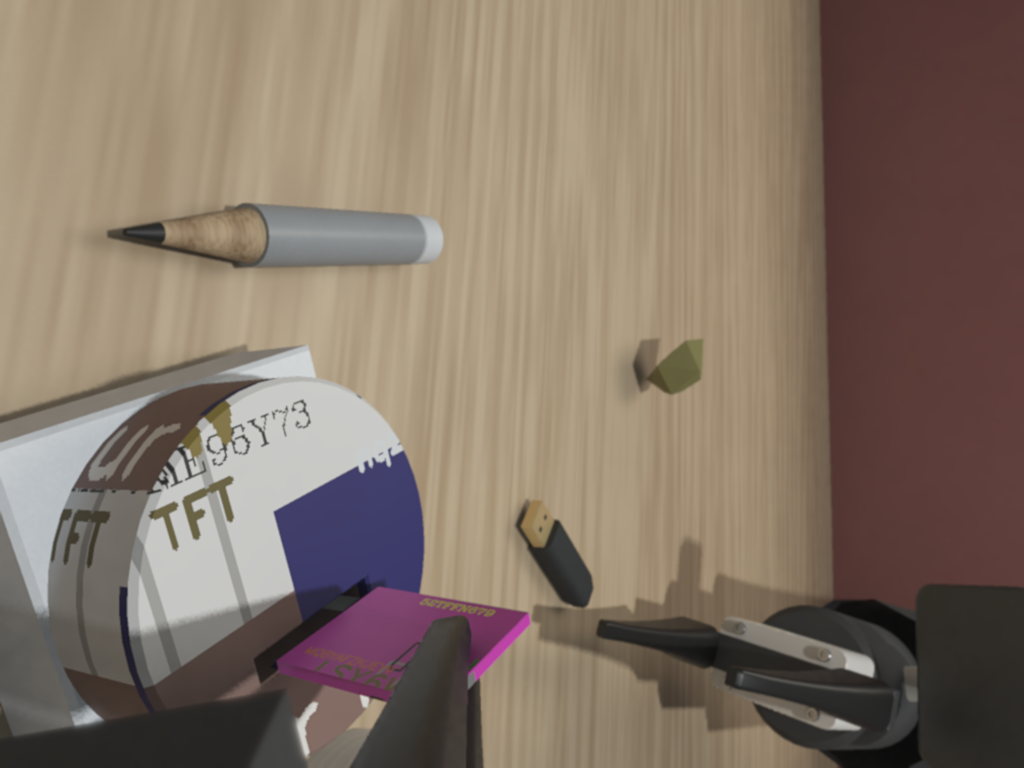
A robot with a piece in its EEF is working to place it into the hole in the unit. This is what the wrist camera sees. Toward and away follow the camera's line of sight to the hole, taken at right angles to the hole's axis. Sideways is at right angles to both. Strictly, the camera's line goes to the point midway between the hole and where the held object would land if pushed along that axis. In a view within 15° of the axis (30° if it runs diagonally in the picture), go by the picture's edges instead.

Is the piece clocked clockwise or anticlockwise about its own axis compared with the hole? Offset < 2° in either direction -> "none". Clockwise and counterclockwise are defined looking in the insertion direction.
none
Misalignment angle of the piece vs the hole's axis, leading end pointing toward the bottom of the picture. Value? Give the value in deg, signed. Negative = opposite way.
-2
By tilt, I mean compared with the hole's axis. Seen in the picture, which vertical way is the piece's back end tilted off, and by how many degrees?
Down, 2°
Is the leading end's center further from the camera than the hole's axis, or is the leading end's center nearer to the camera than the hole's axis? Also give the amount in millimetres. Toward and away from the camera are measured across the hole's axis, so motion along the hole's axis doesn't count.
0.5 mm further
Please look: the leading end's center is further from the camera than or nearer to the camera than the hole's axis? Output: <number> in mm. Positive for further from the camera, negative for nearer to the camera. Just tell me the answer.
0.5
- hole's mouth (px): (318, 626)
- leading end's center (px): (331, 626)
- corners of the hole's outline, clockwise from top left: (255, 659), (366, 577), (372, 599), (262, 684)
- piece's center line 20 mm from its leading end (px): (425, 646)
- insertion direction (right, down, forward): [-0.85, 0.05, 0.52]
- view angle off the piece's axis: 47°
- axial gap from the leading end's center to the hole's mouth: 2.4 mm
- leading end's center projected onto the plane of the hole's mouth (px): (321, 624)
